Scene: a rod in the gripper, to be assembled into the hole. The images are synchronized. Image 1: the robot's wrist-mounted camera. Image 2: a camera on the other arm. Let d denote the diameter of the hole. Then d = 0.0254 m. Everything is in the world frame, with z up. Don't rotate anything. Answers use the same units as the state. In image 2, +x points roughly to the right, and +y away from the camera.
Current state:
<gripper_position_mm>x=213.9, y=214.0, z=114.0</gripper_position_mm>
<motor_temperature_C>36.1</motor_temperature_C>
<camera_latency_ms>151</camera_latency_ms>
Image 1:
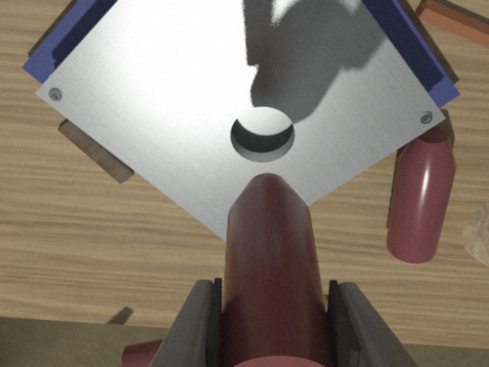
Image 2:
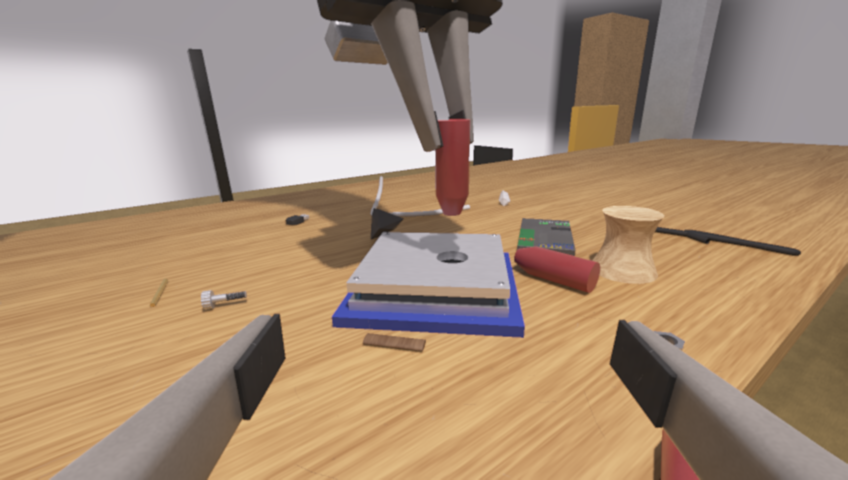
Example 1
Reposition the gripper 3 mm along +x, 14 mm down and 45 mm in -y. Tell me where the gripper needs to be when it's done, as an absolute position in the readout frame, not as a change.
x=216.9, y=169.0, z=100.0
